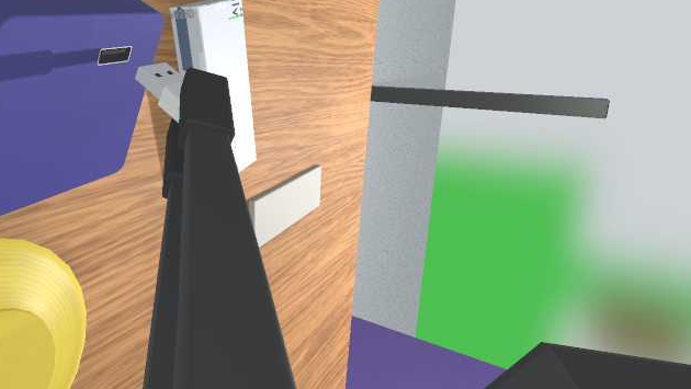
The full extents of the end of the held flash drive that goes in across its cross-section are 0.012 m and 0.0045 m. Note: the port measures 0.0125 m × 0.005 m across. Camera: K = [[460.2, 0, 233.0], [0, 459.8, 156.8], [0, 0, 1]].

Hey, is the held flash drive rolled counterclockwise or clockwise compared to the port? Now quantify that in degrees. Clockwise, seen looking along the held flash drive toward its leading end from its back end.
counterclockwise, 1.8 deg
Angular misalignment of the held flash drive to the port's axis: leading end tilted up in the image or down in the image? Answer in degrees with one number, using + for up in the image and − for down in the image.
3.2
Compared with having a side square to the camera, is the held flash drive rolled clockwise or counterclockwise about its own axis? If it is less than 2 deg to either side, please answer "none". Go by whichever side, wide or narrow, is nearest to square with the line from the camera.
counterclockwise
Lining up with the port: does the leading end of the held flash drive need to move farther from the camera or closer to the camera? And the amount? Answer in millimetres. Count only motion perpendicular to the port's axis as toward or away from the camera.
closer, 3.8 mm
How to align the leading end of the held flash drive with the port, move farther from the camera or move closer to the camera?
closer
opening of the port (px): (115, 55)
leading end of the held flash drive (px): (150, 70)
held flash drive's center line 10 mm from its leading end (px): (171, 87)
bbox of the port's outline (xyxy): [97, 46, 131, 64]
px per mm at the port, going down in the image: 3.1
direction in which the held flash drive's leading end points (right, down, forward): [-0.71, -0.61, 0.34]
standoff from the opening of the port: 11.5 mm
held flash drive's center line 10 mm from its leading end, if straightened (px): (172, 86)
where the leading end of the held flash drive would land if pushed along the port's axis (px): (126, 52)
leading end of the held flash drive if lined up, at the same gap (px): (138, 73)
